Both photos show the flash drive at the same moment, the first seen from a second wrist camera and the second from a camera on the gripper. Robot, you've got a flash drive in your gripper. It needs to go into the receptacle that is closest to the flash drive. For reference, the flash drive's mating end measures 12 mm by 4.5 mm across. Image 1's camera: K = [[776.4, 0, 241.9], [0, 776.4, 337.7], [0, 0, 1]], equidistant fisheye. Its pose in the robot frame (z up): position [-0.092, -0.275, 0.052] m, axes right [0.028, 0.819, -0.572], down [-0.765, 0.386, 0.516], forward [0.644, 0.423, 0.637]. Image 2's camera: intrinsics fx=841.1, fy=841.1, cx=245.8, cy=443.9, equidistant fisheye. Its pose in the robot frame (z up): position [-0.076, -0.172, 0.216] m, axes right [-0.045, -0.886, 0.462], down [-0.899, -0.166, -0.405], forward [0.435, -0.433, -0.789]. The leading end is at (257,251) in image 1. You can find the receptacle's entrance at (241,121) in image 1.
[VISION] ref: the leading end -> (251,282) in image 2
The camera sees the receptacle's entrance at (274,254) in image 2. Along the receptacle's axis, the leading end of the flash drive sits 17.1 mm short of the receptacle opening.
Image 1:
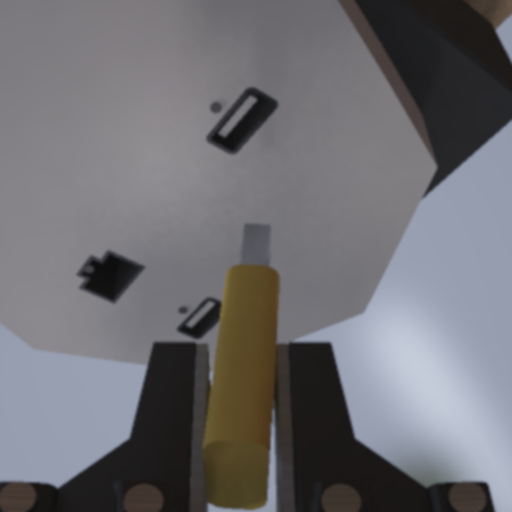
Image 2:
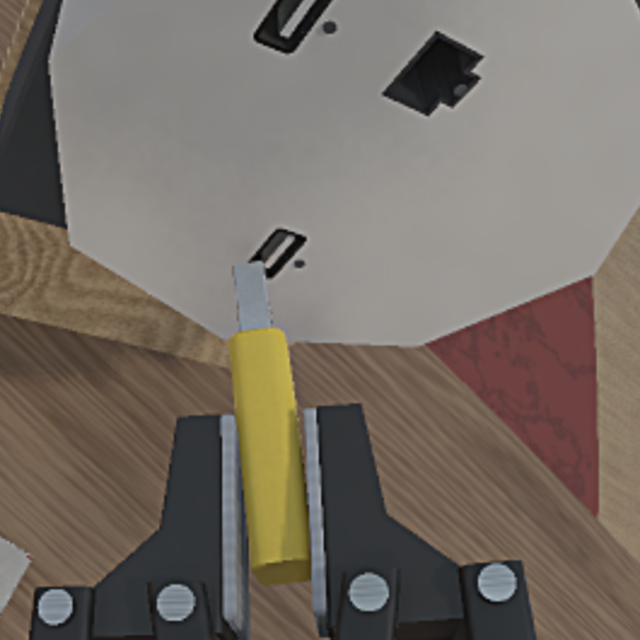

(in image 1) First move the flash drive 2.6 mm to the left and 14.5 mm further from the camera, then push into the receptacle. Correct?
No. That move goes the wrong way. Tilt the flash drive's rear end 4° to the right and 6° further from the camera, pivoting on its leading end. Twist it 35° clockwise, as seen from its rear end. Move the flash drive 2.6 mm to the left and 14.5 mm nearer to the camera. Then guide it straight in.
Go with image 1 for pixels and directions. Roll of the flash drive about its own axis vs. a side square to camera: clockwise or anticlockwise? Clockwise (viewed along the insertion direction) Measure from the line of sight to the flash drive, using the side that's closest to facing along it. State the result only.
anticlockwise
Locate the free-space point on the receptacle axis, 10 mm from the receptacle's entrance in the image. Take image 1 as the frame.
(241,157)
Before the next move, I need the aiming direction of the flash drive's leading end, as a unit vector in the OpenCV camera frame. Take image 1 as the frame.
[0.07, -0.70, 0.71]
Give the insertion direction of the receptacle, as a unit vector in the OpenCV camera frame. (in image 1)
[0.01, -0.77, 0.63]
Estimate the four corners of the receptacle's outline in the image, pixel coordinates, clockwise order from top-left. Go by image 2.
(279,230), (303,238), (269,277), (246,270)
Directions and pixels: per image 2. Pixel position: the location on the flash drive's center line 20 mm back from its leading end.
(265,400)
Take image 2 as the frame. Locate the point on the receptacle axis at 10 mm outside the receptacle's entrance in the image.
(276,299)
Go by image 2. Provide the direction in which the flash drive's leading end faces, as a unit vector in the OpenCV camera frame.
[-0.10, -0.93, 0.36]
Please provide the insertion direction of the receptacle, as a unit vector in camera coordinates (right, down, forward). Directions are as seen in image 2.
[-0.02, -0.89, 0.45]
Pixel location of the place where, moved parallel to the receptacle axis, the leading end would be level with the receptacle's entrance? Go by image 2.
(249,202)
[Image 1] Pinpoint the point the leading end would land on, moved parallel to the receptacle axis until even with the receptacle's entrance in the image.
(256,186)
